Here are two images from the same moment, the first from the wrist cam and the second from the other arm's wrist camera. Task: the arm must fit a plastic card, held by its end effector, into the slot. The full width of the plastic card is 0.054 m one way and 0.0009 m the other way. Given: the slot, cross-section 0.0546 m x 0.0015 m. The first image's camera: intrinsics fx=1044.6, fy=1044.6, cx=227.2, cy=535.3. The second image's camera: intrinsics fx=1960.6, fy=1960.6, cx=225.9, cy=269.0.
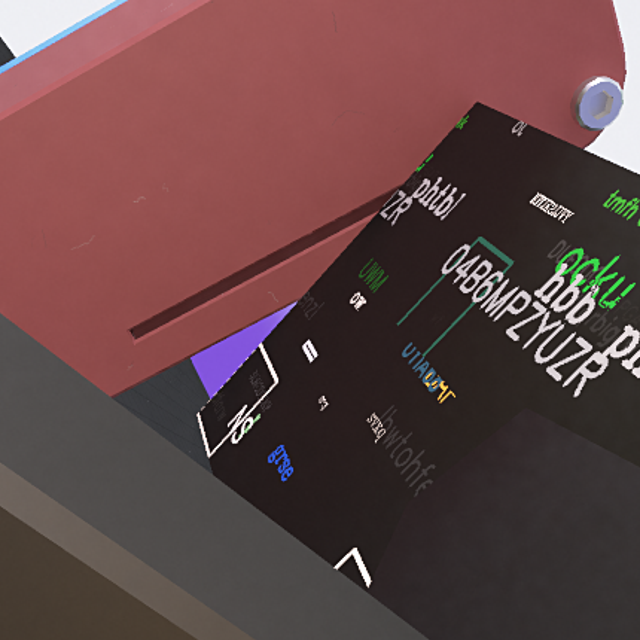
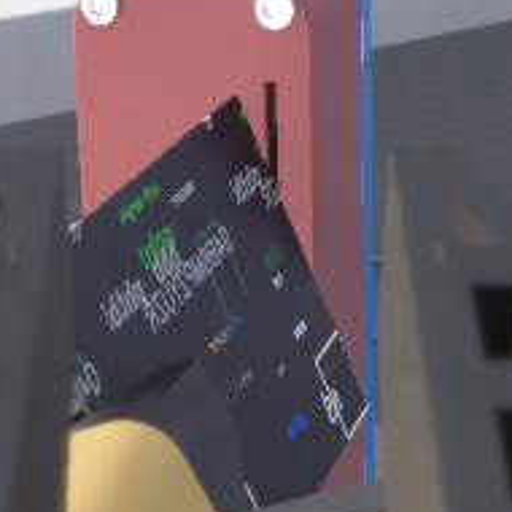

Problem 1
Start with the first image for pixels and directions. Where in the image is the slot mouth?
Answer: (315, 239)

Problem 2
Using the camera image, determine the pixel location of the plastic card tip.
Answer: (330, 269)

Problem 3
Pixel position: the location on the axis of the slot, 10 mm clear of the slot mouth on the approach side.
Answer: (332, 262)

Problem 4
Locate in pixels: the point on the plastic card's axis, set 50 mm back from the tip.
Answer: (448, 424)

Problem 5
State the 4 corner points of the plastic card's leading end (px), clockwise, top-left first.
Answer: (468, 110), (473, 115), (207, 410), (203, 406)

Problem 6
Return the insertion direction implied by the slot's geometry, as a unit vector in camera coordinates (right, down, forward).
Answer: [-0.14, -0.52, 0.84]

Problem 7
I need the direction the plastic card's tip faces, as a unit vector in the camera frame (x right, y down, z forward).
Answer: [-0.13, -0.51, 0.85]

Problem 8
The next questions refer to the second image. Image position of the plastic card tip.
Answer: (301, 253)

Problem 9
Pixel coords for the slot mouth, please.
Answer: (274, 252)

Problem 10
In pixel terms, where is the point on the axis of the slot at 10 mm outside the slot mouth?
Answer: (258, 272)

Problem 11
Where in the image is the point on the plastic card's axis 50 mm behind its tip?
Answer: (207, 366)

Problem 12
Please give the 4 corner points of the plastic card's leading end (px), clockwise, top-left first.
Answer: (235, 104), (240, 102), (365, 397), (360, 399)

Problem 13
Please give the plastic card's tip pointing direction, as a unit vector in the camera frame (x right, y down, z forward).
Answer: [0.29, -0.31, 0.91]

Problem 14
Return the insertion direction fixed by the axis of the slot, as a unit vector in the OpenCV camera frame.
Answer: [0.26, -0.31, 0.91]

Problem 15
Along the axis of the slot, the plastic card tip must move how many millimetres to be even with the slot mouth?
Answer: 0.4 mm

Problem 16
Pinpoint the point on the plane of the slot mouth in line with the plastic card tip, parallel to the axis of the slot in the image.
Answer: (302, 252)

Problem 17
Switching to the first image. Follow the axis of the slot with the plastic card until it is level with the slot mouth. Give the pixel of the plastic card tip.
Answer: (329, 268)

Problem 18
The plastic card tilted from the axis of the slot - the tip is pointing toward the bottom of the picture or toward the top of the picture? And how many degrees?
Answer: down, 1°

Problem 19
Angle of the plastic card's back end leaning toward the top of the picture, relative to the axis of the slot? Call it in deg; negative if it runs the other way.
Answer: 1

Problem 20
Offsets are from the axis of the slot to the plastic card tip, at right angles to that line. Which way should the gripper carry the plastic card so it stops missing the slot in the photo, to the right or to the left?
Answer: It should carry it to the left.

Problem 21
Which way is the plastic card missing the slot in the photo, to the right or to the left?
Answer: It's missing it to the right.

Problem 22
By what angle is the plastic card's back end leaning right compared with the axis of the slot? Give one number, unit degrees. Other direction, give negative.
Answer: -1

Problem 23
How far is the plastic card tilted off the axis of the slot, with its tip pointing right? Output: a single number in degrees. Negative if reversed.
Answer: 1

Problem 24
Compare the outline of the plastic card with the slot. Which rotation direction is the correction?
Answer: Clockwise

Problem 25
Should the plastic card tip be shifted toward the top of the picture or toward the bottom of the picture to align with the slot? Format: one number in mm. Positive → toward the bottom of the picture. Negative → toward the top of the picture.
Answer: -3.9

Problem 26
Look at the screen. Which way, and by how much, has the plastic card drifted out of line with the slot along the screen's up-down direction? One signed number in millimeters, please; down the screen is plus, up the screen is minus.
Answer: +3.9 mm
